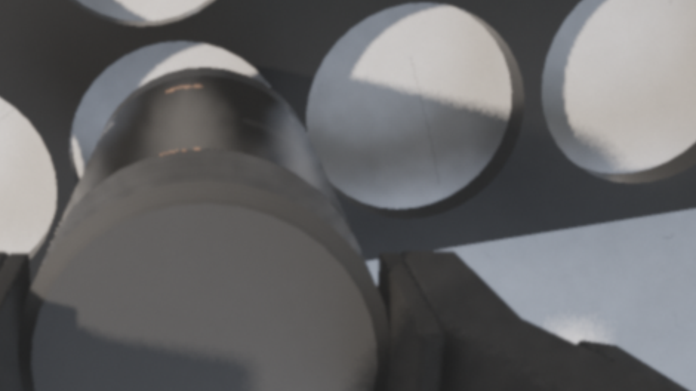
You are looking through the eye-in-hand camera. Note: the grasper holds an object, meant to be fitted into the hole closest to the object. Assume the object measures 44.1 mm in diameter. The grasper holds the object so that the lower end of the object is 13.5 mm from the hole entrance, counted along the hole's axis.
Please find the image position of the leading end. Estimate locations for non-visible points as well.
(204, 174)

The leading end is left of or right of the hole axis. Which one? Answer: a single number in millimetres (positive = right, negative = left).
4.1

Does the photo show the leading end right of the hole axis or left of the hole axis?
right

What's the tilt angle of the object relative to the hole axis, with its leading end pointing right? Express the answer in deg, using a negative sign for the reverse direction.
3.0

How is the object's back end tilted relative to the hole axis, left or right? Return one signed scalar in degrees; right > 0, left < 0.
-3.0

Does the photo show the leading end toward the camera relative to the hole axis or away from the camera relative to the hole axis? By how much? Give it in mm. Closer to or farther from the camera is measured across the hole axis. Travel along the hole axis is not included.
away, 1.7 mm

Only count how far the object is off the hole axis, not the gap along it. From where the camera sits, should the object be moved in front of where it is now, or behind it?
in front

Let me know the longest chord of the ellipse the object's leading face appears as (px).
199 px

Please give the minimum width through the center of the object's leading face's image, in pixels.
191 px

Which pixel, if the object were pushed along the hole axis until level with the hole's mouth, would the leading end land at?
(200, 157)

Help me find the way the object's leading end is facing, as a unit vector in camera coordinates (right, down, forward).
[0.00, -0.30, 0.95]

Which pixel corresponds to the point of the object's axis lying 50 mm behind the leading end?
(204, 265)

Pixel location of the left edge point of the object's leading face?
(105, 188)

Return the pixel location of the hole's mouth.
(180, 152)

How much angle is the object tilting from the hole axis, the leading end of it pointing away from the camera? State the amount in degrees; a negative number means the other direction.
0.8

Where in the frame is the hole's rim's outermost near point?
(163, 43)
